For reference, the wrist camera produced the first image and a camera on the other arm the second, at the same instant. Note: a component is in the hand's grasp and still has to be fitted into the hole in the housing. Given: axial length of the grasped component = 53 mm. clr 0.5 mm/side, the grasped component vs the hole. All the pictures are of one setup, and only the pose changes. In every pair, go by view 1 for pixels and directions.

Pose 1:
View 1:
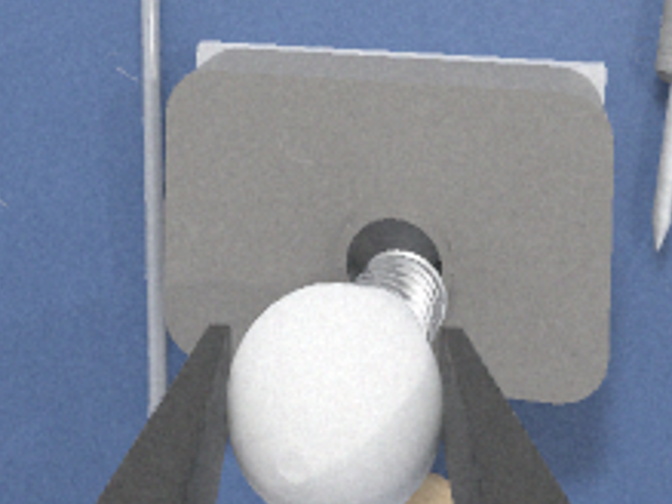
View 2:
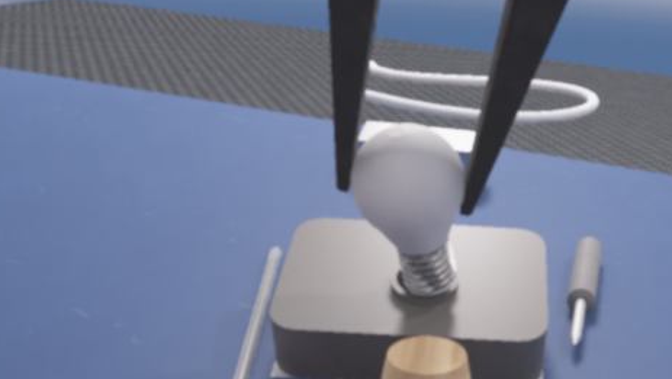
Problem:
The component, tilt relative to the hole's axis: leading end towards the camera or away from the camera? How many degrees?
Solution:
towards, 3°
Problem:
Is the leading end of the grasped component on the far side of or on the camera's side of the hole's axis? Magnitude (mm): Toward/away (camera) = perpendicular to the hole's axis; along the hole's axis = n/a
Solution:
far side, 3.3 mm
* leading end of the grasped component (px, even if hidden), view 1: x=404, y=292
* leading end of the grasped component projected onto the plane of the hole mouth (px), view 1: x=406, y=287

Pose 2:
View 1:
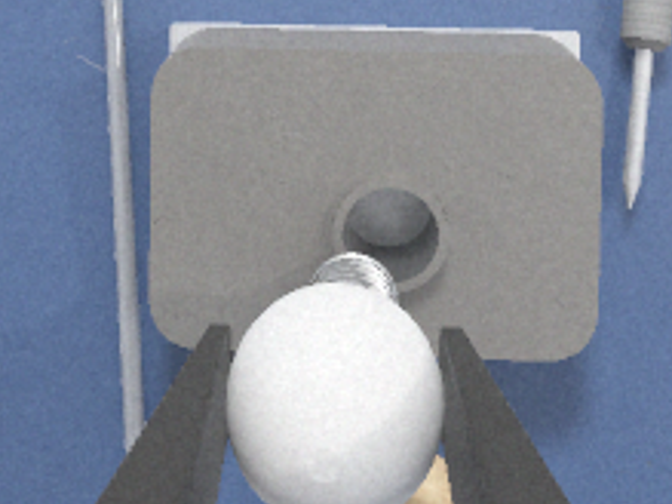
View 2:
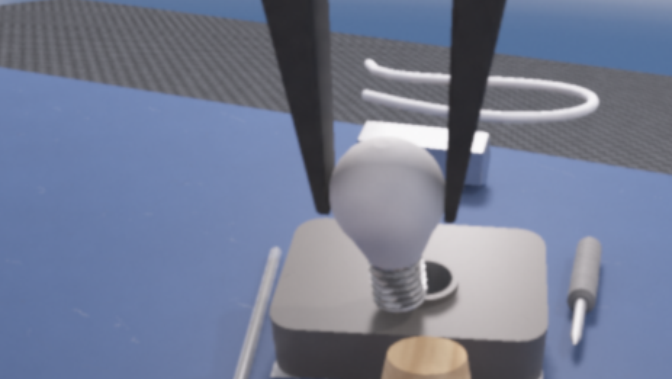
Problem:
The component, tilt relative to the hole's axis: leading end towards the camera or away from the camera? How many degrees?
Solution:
away, 1°
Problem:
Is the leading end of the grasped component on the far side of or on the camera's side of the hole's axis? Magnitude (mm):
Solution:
far side, 10.9 mm
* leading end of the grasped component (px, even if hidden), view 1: x=353, y=295
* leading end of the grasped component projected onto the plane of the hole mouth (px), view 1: x=353, y=293

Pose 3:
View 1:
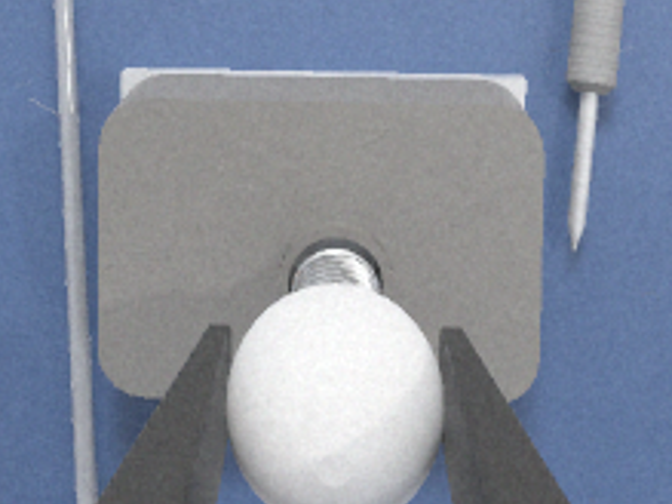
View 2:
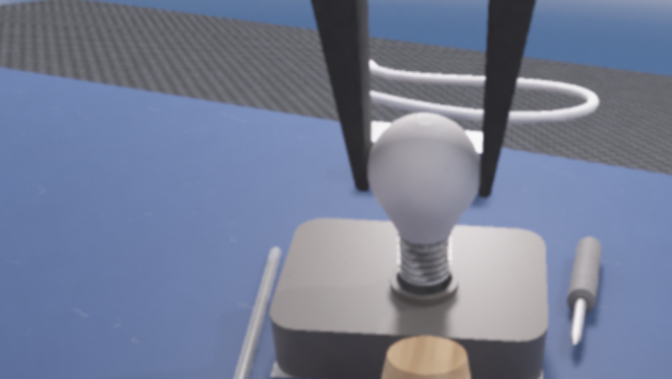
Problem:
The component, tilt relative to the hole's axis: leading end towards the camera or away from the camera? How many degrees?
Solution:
0°
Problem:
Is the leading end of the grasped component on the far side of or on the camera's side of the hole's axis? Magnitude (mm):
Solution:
0.0 mm
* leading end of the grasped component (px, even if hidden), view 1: x=335, y=290
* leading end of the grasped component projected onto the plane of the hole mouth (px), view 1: x=335, y=284

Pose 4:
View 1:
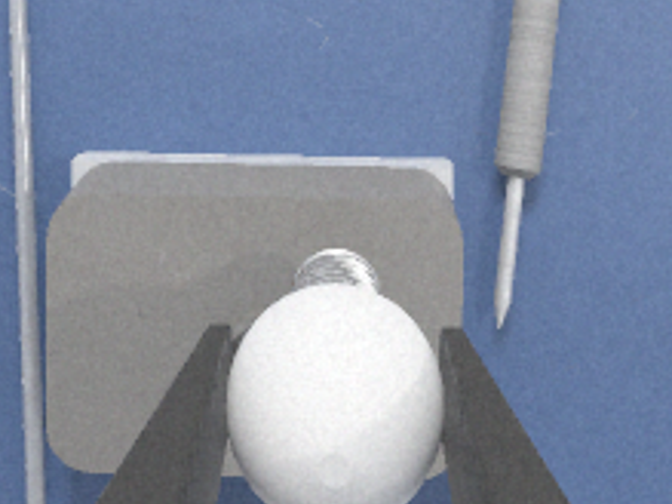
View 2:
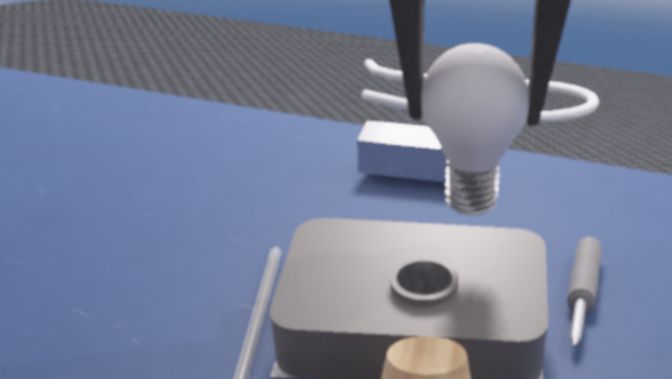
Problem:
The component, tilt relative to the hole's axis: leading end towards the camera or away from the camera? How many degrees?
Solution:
0°
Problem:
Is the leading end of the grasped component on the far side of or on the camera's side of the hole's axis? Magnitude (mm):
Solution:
camera's side, 23.9 mm
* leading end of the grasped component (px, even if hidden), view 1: x=336, y=290
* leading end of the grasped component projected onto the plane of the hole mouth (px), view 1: x=336, y=257

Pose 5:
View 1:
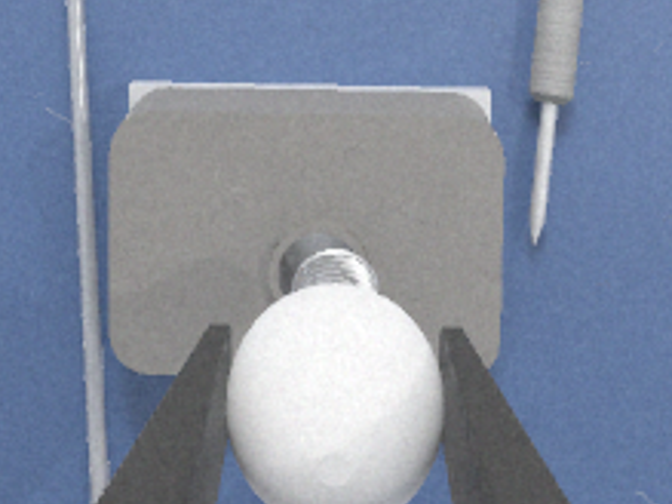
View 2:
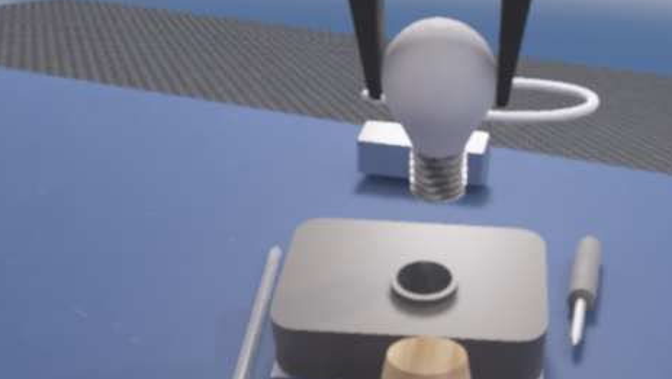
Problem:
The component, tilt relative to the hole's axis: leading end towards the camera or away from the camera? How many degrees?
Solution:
0°
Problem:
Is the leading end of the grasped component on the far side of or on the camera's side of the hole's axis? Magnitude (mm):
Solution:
camera's side, 9.4 mm
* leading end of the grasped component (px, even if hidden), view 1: x=335, y=290
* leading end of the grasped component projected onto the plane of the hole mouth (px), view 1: x=335, y=232
